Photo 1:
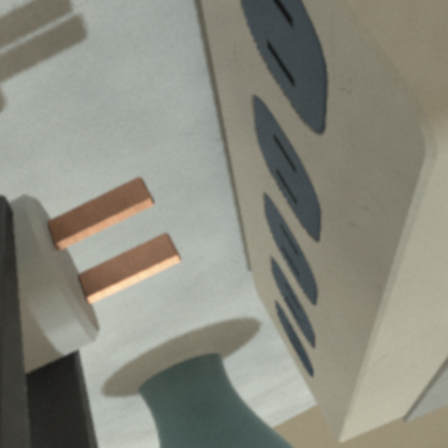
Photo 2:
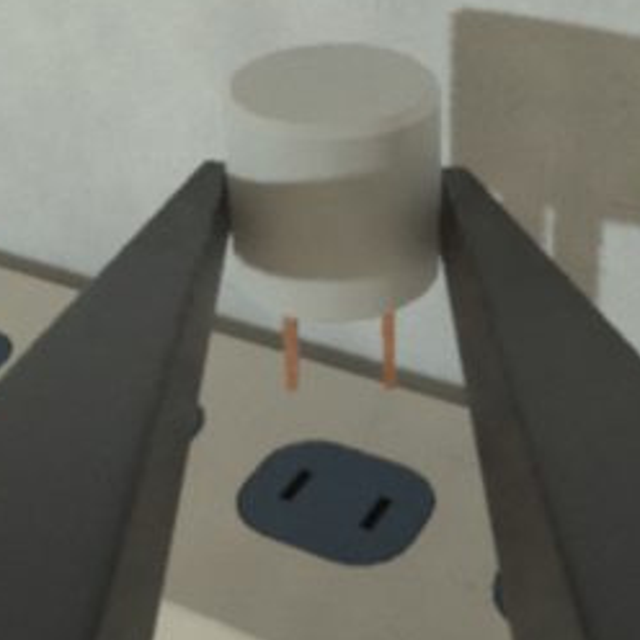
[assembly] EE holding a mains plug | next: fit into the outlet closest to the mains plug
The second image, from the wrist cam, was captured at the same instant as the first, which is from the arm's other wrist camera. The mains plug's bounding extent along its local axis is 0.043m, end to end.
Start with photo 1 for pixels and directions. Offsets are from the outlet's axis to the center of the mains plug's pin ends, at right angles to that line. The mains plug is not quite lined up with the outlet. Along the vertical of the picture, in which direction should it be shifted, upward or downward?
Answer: Downward
